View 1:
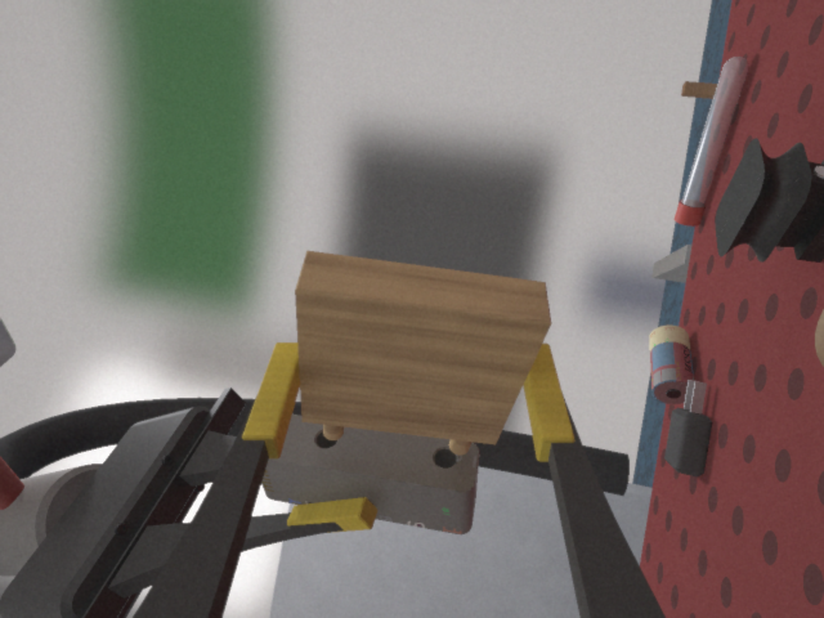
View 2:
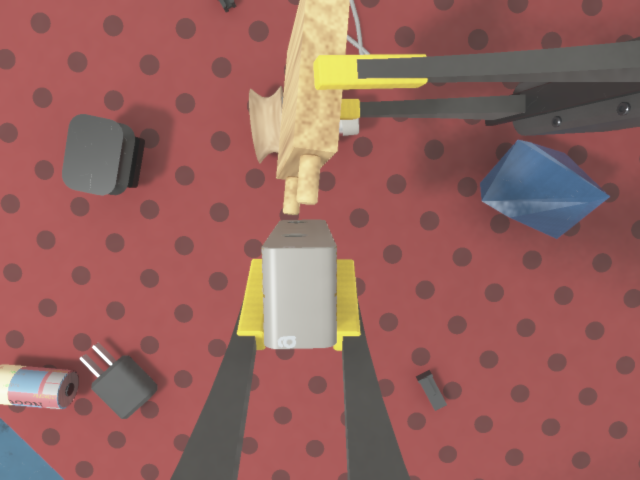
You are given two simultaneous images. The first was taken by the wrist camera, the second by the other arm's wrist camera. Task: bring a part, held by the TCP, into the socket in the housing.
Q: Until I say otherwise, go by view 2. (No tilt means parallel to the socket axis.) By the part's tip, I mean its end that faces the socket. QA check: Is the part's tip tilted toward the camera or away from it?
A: The tip is tilted 10° toward the camera.
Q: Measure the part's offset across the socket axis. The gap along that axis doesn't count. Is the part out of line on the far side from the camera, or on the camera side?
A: On the far side from the camera, 4.3 mm.
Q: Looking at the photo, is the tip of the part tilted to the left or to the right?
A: To the left.
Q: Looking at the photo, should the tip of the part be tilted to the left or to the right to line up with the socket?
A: To the right.
